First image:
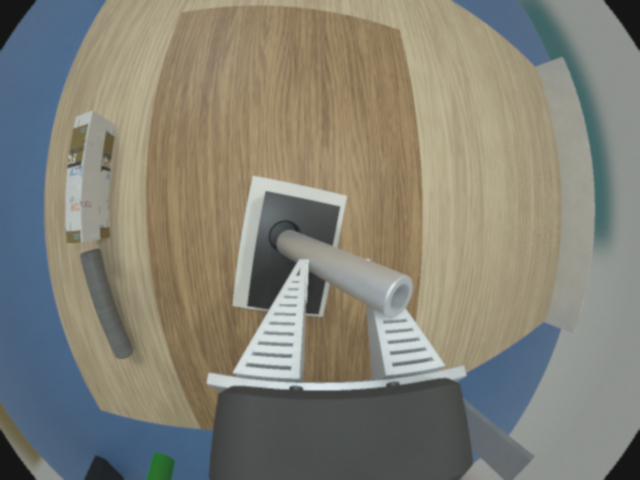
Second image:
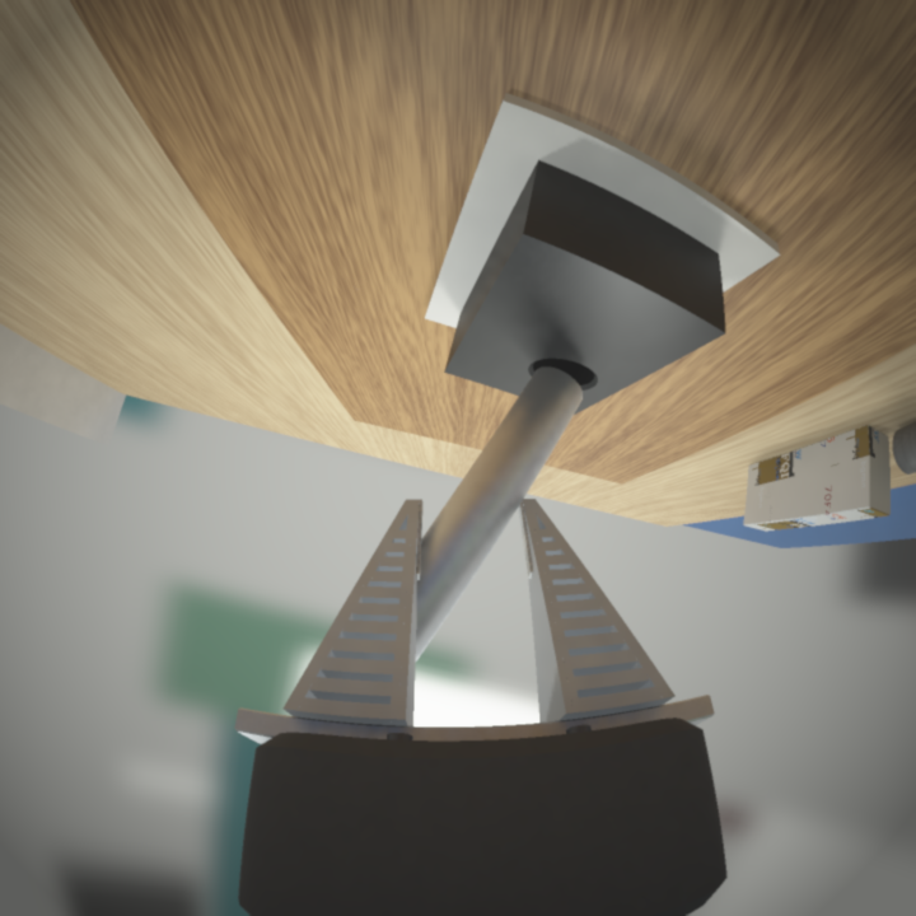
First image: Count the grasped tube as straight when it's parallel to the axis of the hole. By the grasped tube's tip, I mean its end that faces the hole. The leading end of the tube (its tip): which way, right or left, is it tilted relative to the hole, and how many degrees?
Left, 20°
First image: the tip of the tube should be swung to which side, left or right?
right
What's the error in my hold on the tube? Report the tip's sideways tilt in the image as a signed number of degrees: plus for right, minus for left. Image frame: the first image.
-20°
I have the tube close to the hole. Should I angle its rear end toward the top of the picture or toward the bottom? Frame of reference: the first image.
Top
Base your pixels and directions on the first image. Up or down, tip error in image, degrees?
Up 7°
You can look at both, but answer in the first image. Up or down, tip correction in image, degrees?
Down 7°
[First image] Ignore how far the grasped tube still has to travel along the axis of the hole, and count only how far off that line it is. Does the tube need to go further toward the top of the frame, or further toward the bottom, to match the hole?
Further toward the top
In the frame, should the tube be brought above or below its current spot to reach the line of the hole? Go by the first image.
Above
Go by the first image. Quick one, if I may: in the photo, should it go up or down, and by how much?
Up, 4 mm
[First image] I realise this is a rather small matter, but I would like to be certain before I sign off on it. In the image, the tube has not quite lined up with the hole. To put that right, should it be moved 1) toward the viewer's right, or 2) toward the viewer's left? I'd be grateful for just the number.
2
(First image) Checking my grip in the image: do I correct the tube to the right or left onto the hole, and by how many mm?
Left, 2 mm
